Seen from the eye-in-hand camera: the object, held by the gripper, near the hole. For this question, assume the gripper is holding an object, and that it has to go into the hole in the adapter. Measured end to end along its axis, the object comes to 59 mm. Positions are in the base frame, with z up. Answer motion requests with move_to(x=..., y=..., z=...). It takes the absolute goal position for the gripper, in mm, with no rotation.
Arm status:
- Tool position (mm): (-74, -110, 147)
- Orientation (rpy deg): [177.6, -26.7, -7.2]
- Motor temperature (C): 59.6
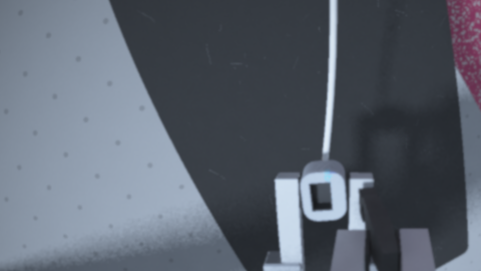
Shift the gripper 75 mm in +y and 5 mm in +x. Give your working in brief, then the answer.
Now at (-74, -110, 147)
Move by (5, 75, 0)
x: -74 + 5 = -69
y: -110 + 75 = -35
z: 147 + 0 = 147
=> move_to(x=-69, y=-35, z=147)
